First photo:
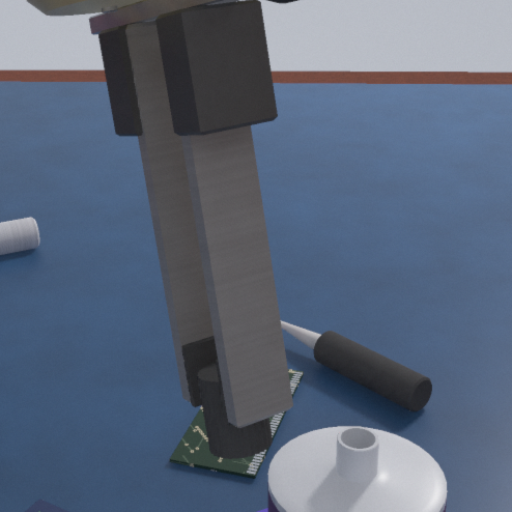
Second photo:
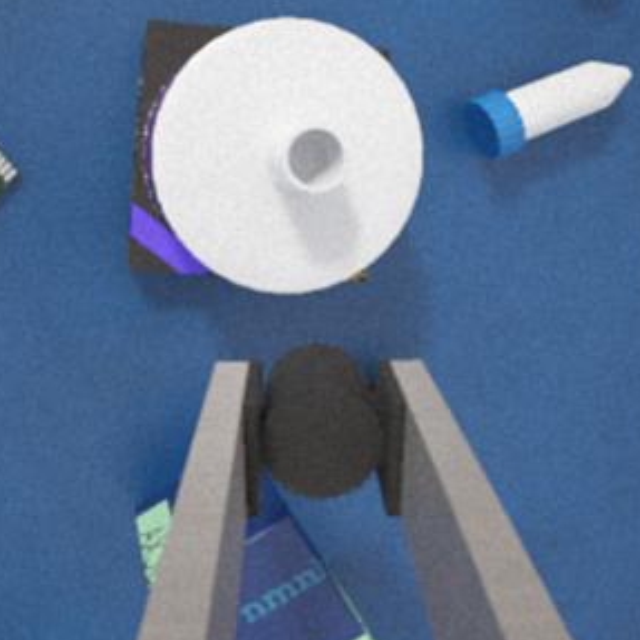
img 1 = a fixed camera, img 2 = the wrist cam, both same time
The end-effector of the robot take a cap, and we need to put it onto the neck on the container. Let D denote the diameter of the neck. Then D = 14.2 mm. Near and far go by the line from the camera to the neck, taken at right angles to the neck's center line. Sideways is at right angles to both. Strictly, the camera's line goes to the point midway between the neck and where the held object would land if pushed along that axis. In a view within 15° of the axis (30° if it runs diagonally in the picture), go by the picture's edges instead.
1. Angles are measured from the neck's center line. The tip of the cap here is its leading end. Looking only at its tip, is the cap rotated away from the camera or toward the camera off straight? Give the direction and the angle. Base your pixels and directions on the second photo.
Away from the camera, 13°

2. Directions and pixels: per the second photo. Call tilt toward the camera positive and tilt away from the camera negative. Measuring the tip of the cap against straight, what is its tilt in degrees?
-13°

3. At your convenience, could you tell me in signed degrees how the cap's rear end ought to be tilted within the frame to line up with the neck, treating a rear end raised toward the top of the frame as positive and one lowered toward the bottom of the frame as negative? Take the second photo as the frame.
+8°

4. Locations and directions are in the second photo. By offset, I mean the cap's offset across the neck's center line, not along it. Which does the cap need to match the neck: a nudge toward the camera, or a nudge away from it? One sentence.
It needs a nudge toward the camera.

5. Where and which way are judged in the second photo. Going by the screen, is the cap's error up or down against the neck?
The error is down on the screen.
